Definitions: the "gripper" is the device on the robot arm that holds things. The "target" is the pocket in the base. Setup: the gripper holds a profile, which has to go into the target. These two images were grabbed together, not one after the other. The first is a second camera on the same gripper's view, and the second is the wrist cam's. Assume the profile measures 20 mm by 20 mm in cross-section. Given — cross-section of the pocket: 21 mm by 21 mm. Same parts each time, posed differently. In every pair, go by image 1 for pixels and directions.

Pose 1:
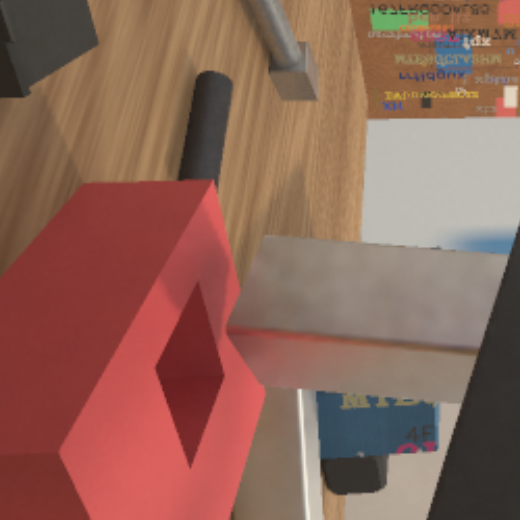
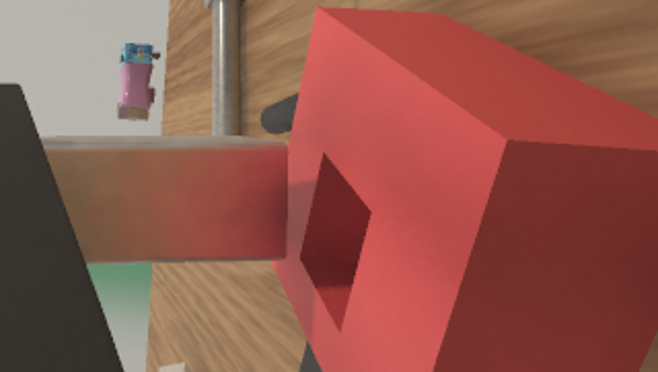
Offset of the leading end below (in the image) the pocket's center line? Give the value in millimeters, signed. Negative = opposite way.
-9.6
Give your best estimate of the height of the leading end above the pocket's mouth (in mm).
7.8

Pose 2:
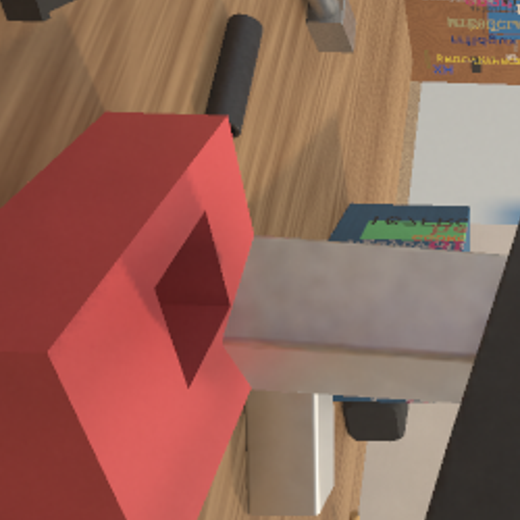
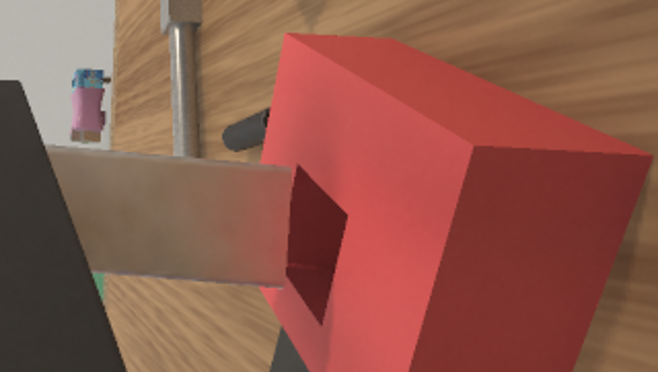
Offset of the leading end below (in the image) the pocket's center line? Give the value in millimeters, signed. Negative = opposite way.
+2.4
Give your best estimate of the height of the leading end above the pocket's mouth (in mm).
8.8

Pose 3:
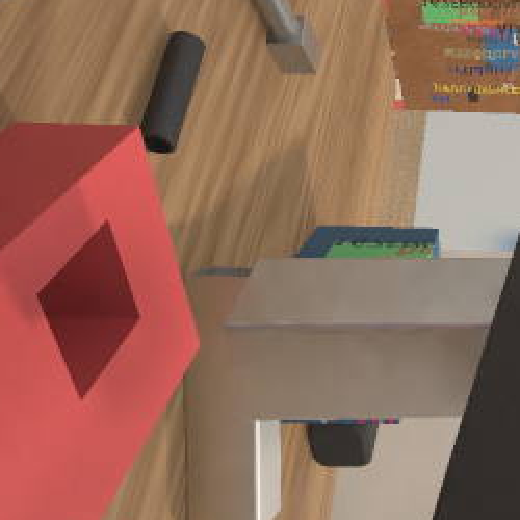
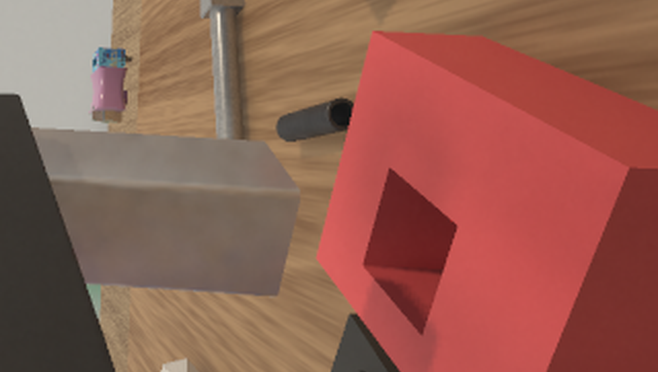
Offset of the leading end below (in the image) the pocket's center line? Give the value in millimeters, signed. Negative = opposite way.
+4.3
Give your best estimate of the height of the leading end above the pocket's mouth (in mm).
24.7

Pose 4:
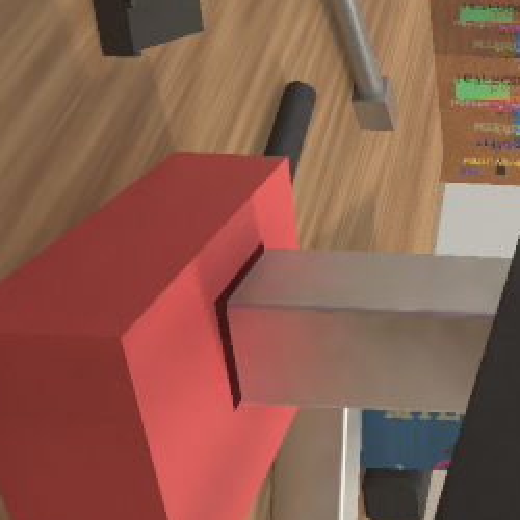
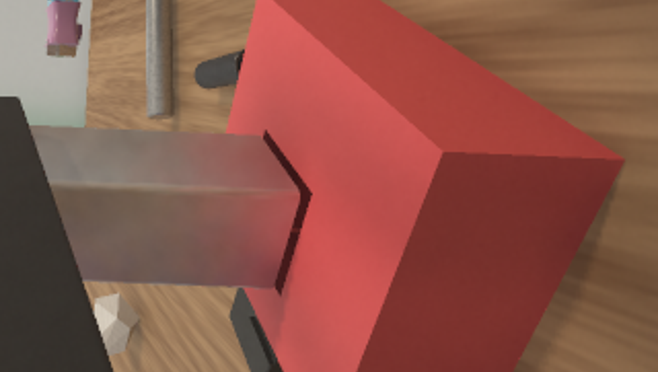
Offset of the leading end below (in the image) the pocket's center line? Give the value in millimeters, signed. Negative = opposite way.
0.0
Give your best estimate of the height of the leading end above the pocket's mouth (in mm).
1.4
